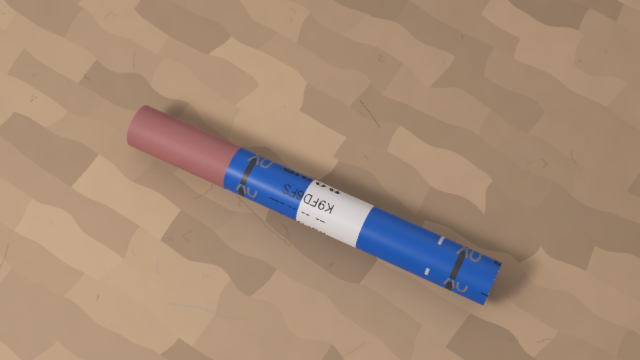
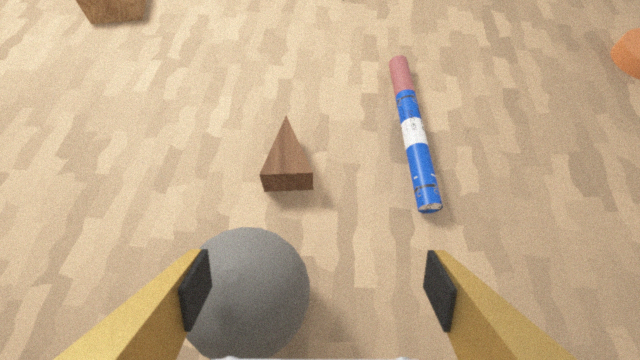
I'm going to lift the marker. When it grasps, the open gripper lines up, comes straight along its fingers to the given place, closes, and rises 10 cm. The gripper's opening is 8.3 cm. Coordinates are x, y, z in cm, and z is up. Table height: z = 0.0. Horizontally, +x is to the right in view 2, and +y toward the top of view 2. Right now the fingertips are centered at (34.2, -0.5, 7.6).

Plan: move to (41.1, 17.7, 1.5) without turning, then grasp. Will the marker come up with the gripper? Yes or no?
Yes

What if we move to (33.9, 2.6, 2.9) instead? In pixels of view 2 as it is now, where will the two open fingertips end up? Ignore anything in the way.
(237, 235) and (386, 235)

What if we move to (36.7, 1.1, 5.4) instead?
(284, 245) and (460, 246)

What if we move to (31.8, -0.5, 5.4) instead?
(171, 281) and (357, 281)

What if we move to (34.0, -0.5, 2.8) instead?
(233, 292) and (395, 293)

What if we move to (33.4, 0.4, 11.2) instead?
(158, 205) and (431, 206)

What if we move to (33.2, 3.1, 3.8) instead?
(223, 220) and (375, 221)

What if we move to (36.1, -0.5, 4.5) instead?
(270, 285) and (447, 286)
